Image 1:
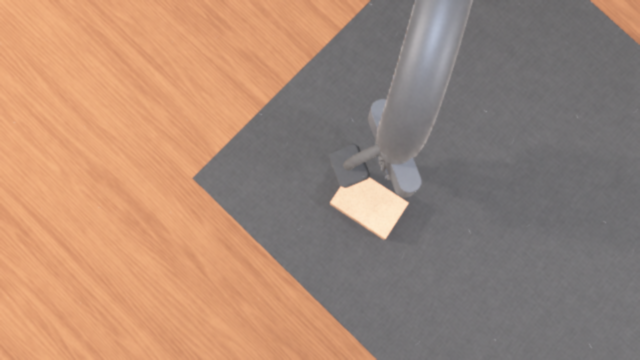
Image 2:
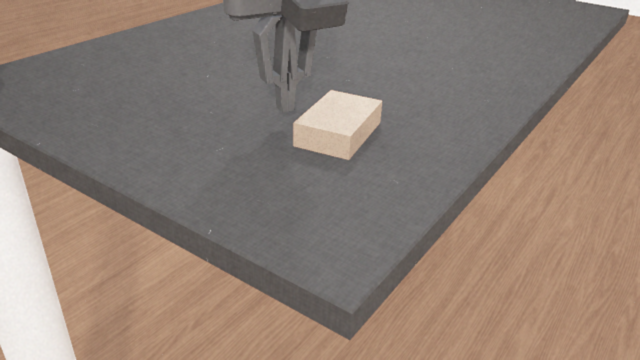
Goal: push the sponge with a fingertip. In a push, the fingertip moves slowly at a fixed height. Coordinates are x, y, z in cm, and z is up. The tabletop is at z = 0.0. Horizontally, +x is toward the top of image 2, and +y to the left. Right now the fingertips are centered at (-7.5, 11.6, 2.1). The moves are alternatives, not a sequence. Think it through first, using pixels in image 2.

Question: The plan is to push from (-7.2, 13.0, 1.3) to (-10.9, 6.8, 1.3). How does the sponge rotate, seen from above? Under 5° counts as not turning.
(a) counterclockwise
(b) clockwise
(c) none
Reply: Center of mass: (339, 122)
Path: (272, 113) to (329, 131)
Looking along the push, its line passes 2.2 cm right of the center of mass.
Pushing on the right turns it counterclockwise.
Answer: a

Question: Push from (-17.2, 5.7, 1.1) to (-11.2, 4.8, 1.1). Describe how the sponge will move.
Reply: Center of mass: (339, 122)
Path: (342, 163) to (349, 134)
Looking along the push, its line passes 1.3 cm right of the center of mass.
Pushing on the right turns it counterclockwise.
Answer: It slides, and turns counterclockwise by about 15° (seen from above).

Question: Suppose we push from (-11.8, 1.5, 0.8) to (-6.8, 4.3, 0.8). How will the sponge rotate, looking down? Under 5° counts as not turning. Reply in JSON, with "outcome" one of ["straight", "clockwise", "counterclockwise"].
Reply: Center of mass: (339, 122)
Path: (381, 140) to (352, 118)
Looking along the push, its line passes 2.4 cm right of the center of mass.
Pushing on the right turns it counterclockwise.
Answer: {"outcome": "counterclockwise"}
